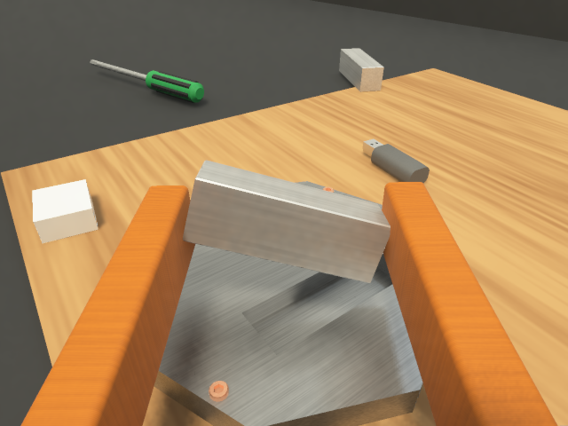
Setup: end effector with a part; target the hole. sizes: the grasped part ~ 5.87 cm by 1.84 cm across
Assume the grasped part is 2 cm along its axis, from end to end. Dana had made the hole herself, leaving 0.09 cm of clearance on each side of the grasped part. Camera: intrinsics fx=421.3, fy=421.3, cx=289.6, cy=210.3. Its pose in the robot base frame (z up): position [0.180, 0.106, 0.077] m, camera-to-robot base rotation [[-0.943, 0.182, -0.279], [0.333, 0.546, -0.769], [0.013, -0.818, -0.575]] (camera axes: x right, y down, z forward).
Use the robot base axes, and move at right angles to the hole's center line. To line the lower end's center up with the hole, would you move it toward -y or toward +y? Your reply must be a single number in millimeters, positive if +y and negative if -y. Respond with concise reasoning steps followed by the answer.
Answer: Move to the right ≈ 18.1 mm, along [-0.92, 0.39, 0.00]
Move further from the camera ≈ 2.4 mm, along [-0.39, -0.92, 0.00]
y: 18.1 × 0.39 + 2.4 × -0.92 = 4.9 mm
=> +4.9
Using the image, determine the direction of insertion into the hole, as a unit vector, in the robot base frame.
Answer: [0.00, 0.00, -1.00]
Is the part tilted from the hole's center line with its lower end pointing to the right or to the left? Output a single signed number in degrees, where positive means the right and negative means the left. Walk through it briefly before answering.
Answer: Lower end at (278, 249)
20 mm back along its center line: (295, 192)
If it were straight, that would be at (278, 197)
The difference has a component of 16.5 px to the right
At about 3.34 px/mm, that's 16.5 / 3.34 = 4.9 mm
Its rear end leans asin(4.9 / 20) = 14° that way, so its lower end points to the left
=> -14
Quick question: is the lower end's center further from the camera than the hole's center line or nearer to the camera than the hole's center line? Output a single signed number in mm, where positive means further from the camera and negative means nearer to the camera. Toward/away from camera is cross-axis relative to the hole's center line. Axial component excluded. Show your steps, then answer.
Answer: Lower end at (278, 249), hole at (330, 292)
Gap along the axis ≈ 20.6 mm
Pushed straight in, it lands at (278, 294)
Its miss has a component of 4.9 px nearer to the camera
Scale that way ≈ 2.09 px/mm
Offset = 4.9 / 2.09 = 2.3 mm
=> -2.3
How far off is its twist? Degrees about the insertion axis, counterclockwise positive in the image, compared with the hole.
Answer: -36
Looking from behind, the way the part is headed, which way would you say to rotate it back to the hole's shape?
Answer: Counterclockwise.
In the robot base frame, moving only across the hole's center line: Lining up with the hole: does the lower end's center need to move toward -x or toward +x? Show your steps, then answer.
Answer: Move to the right ≈ 18.1 mm, along [-0.92, 0.39, 0.00]
Move further from the camera ≈ 2.4 mm, along [-0.39, -0.92, 0.00]
x: 18.1 × -0.92 + 2.4 × -0.39 = -17.6 mm
=> -x
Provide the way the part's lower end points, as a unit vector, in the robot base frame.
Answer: [0.32, 0.12, -0.94]
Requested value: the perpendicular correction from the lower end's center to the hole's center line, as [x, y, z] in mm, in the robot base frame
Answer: [-17.6, 4.9, 0.0]
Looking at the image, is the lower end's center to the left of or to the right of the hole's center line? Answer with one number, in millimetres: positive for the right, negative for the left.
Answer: -18.1
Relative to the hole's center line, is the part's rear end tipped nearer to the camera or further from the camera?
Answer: Further
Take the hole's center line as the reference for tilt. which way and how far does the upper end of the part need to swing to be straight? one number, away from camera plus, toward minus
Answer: -14°
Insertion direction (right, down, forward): [-0.01, 0.82, 0.58]
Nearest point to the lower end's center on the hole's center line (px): (334, 247)
